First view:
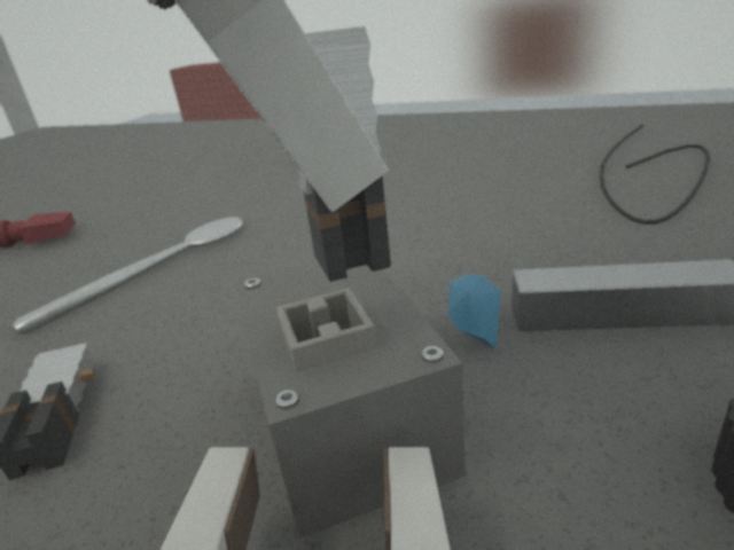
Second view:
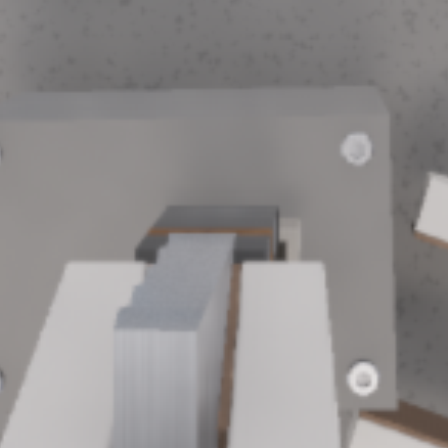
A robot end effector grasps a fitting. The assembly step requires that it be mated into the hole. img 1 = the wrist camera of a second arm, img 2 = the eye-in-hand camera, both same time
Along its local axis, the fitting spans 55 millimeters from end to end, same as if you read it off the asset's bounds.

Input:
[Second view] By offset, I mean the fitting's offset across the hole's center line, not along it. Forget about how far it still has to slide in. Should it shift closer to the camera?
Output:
No
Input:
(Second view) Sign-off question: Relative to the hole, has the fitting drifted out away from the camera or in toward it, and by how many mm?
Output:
In toward the camera, 10 mm
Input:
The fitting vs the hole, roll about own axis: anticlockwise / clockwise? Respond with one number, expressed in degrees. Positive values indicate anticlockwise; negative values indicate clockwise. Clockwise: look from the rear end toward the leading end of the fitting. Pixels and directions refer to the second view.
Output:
-1
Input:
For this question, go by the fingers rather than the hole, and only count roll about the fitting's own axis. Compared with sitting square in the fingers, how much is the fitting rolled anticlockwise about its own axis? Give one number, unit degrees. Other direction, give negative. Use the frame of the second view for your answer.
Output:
0
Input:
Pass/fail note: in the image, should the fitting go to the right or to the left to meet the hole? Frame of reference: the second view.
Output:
To the right
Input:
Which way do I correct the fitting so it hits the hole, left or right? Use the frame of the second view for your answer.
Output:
right
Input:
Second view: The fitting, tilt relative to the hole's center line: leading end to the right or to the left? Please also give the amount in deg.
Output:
2 deg right
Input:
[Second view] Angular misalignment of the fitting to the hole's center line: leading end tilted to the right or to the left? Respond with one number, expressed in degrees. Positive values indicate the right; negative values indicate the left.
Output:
2
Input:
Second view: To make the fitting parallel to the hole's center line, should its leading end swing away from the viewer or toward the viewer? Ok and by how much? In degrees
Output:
0 deg
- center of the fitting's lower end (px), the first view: [351, 263]
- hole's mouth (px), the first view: [323, 315]
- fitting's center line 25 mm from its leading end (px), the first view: [339, 170]
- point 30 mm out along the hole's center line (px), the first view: [304, 212]
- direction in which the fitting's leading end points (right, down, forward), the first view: [0.11, 0.89, 0.45]
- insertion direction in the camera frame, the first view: [0.11, 0.87, 0.47]
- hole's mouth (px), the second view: [232, 299]
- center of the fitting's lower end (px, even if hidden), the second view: [223, 260]
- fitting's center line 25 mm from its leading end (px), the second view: [200, 317]
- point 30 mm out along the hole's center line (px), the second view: [213, 375]
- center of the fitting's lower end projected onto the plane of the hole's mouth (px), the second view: [231, 236]
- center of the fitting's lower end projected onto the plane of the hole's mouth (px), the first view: [357, 305]
